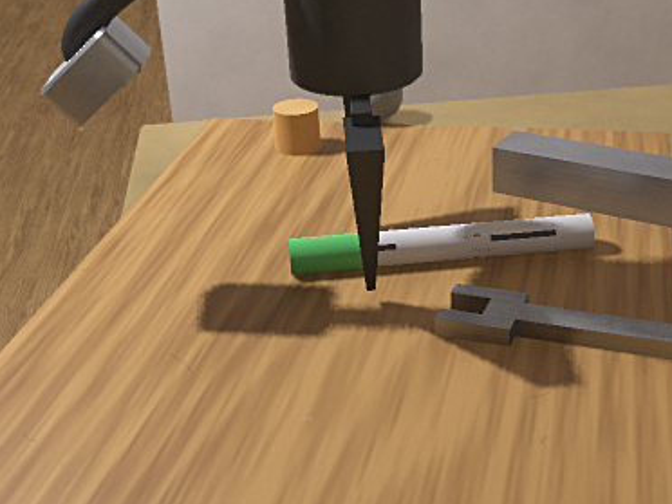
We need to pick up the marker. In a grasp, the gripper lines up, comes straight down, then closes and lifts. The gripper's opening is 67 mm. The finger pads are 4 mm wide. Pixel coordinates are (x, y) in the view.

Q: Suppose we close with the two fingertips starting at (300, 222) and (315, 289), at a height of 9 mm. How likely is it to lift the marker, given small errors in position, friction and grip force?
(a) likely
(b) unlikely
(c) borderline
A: c
